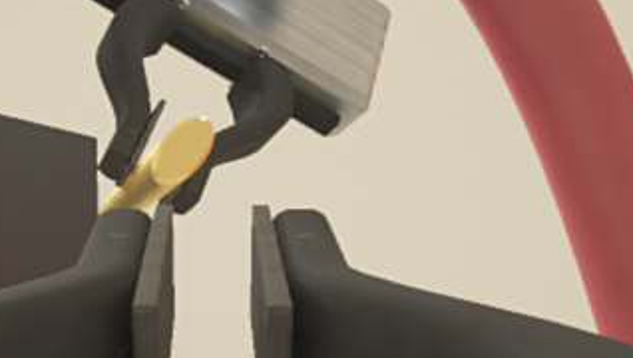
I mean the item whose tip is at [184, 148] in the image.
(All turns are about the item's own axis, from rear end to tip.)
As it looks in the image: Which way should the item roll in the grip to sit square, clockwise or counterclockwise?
Counterclockwise

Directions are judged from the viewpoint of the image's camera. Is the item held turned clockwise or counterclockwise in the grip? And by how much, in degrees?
Clockwise, 14°

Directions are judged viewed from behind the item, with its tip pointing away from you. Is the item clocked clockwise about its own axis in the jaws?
No
